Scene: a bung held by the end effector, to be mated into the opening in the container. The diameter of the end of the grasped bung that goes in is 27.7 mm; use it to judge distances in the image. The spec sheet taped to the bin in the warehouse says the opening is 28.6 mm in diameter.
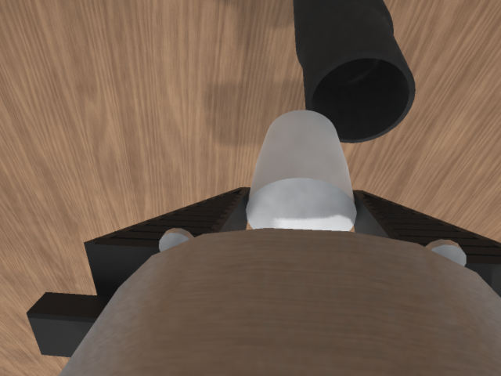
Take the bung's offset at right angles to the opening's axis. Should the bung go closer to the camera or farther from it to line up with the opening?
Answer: Closer
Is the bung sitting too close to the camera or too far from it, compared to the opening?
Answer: Too far
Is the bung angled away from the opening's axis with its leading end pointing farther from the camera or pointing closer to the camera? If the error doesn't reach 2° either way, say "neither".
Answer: neither
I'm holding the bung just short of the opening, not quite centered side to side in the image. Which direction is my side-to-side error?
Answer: Leftward.
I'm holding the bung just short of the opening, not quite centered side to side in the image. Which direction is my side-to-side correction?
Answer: Rightward.
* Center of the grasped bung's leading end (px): [301, 139]
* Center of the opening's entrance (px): [359, 102]
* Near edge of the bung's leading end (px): [294, 110]
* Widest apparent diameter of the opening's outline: 101 px
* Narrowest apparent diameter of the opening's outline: 78 px
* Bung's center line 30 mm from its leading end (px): [300, 208]
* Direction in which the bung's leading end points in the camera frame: [0.11, -0.72, 0.68]
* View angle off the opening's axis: 35.2°
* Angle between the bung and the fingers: 21.9°
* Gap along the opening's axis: 0.7 mm
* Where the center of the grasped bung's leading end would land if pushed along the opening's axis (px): [301, 138]
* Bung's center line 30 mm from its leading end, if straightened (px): [305, 208]
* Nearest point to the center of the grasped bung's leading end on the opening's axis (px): [359, 104]
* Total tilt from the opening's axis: 2.6°
